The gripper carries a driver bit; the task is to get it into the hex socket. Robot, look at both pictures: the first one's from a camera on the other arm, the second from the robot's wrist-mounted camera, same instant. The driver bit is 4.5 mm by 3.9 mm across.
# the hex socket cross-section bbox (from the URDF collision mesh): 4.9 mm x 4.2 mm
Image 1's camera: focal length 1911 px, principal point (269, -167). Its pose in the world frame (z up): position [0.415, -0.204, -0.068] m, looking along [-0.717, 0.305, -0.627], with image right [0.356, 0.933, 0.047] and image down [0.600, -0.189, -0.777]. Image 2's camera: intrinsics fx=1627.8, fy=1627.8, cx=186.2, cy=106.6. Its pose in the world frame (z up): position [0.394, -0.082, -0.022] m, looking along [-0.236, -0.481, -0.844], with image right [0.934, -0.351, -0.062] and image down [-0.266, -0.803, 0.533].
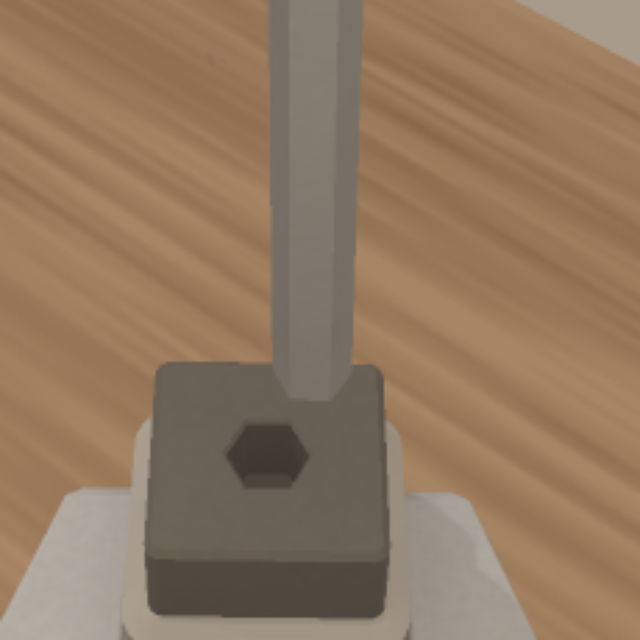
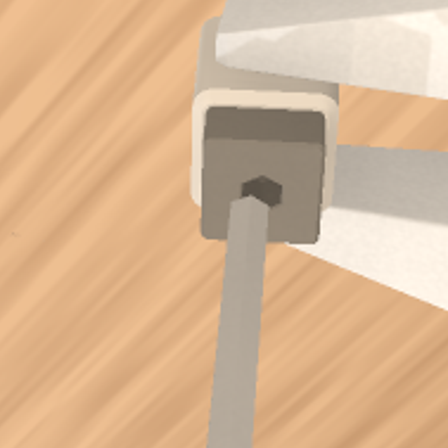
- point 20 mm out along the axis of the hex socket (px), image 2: (256, 319)
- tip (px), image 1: (312, 374)
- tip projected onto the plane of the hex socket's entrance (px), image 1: (309, 435)
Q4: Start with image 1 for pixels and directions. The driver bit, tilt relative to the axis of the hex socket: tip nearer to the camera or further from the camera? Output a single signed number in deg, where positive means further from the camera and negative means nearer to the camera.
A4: -1
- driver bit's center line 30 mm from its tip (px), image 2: (231, 422)
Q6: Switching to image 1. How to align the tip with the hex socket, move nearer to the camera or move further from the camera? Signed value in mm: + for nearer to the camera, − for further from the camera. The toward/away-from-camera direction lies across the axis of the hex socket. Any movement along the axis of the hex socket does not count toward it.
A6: +1.3
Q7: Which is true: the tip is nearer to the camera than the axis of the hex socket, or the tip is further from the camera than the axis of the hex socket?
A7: further
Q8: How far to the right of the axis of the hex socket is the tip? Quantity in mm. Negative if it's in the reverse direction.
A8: +2.4
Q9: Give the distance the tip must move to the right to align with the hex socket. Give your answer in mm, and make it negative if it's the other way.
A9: -2.4
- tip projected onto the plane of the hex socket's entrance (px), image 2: (250, 176)
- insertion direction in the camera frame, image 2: [0.06, -0.57, 0.82]
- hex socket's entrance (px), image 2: (261, 194)
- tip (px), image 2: (249, 210)
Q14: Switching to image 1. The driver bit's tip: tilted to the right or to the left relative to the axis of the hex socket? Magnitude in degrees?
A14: right, 1°
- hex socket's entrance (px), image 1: (268, 453)
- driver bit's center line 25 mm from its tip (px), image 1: (315, 55)
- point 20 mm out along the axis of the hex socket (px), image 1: (271, 230)
